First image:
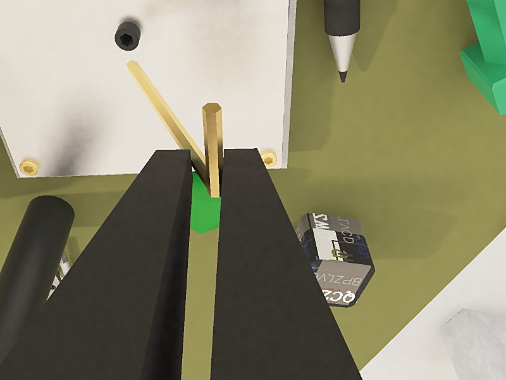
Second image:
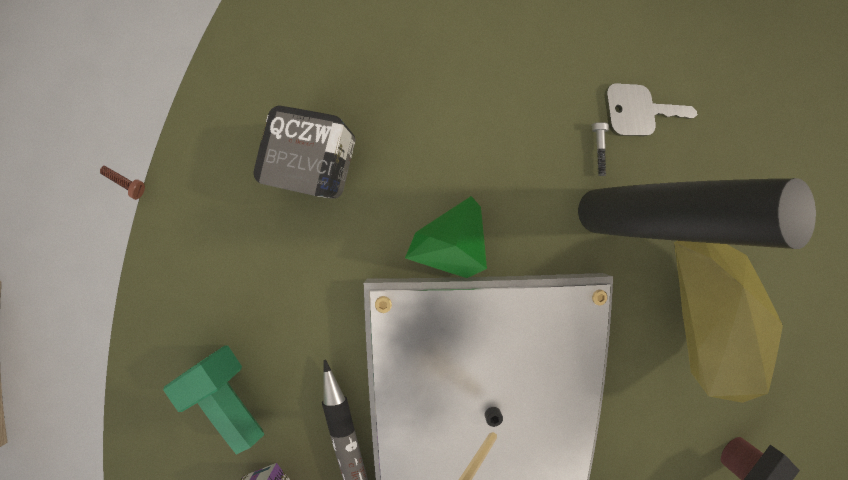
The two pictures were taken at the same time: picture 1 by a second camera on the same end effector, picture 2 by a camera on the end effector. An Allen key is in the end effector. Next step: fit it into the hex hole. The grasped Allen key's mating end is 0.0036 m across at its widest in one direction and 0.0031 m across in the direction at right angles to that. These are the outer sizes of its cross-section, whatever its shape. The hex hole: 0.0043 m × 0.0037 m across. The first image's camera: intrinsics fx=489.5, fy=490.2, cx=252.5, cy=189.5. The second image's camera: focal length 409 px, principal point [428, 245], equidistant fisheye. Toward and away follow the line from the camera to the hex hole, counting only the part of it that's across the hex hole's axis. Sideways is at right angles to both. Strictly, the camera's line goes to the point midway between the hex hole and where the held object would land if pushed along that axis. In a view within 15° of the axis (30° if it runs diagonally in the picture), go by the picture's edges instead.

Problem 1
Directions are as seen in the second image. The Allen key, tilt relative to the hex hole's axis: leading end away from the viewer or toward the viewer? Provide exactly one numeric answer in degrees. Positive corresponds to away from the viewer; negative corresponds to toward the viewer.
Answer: 12
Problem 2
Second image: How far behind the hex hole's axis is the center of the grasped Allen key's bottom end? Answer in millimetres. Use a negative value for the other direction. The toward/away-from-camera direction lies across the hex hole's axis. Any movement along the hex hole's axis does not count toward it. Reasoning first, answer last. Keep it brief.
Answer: The second image: leading end at [493, 435], hex hole at [494, 419]
The first image: leading end at [131, 65], hex hole at [126, 40]
Let g be the gap along the axis, d the offset away from the second image's camera, and s the offset to the right in the second image
s ≈ -2.8 mm
In the second image it looks 5.7 mm out along the axis: 0.51 g + 0.86 d + 0.01 s = 5.7
In the first image it looks 5.9 mm out along the axis: 0.43 g - 0.65 d + 0.63 s = 5.9
Solving: g = 14.7 mm, d = -2.1 mm
Final answer: -2.1
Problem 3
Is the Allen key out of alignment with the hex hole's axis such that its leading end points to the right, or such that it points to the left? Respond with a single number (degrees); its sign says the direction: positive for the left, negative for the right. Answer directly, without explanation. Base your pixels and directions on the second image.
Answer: -22
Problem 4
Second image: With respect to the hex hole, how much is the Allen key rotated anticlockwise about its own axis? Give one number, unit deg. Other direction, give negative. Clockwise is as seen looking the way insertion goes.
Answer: 0
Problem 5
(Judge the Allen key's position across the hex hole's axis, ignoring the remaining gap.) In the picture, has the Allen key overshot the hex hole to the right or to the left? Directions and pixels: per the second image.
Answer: It has overshot to the left.
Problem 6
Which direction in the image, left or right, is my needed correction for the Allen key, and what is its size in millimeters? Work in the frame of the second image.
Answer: Right, 2.8 mm
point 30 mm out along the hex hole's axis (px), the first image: [110, 88]
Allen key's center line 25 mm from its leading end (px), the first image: [163, 110]
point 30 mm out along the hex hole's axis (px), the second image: [509, 458]
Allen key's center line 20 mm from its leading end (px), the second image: [477, 460]
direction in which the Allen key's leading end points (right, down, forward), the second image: [0.40, -0.02, 0.92]
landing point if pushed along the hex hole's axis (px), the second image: [487, 418]
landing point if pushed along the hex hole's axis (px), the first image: [138, 43]
